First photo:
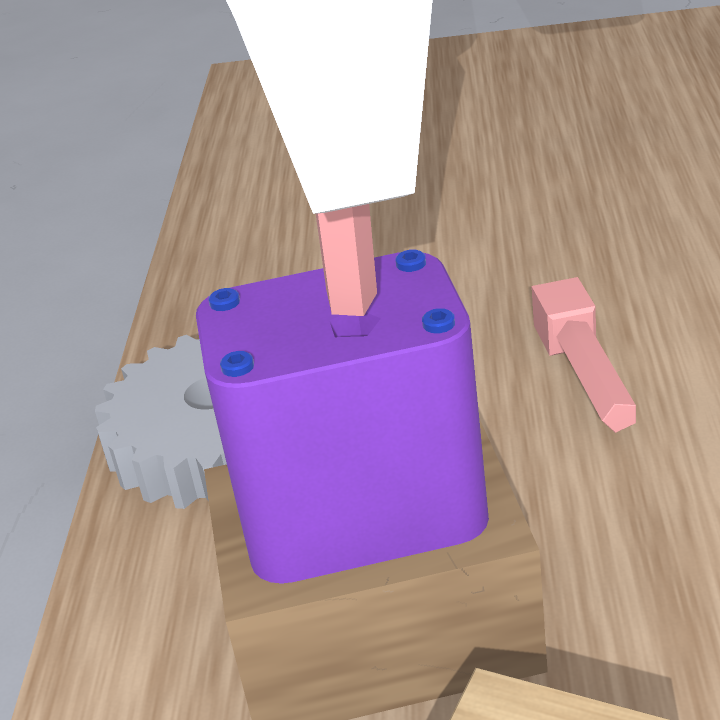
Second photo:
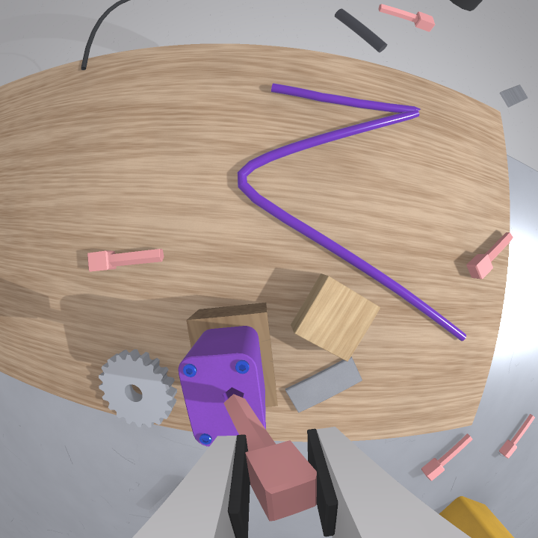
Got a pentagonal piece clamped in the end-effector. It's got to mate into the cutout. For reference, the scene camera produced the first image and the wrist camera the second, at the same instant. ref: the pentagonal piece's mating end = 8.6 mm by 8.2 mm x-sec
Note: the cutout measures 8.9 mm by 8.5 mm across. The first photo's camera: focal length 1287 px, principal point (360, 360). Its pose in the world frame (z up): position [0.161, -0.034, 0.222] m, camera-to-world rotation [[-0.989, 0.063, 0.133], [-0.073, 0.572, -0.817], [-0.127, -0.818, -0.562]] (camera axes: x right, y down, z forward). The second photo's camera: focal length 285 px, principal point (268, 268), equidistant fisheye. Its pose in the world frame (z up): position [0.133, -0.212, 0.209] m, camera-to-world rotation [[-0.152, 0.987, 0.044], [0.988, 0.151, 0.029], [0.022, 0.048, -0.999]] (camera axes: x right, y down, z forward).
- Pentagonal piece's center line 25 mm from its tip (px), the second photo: (254, 438)
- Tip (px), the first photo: (350, 298)
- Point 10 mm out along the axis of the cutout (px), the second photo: (231, 409)
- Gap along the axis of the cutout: 5.6 mm
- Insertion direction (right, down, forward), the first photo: [0.13, 0.82, 0.56]
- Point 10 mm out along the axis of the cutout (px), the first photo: (346, 273)
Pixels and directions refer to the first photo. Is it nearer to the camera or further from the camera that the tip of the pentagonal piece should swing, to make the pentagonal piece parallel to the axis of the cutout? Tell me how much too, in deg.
19° nearer
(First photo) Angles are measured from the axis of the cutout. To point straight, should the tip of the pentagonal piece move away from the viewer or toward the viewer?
toward
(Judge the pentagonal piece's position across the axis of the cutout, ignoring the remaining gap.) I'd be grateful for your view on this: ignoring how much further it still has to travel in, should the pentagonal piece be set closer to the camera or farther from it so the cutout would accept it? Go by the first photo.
farther
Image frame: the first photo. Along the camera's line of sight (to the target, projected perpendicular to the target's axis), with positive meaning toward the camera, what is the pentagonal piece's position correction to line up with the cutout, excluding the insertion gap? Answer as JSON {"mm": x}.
{"mm": -0.9}
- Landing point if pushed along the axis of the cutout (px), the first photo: (355, 327)
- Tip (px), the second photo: (234, 403)
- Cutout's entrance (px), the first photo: (353, 324)
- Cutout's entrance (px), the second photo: (233, 397)
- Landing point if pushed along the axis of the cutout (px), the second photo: (235, 397)
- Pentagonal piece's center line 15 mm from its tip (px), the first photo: (343, 238)
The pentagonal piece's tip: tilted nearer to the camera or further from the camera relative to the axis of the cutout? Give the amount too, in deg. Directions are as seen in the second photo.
6° further
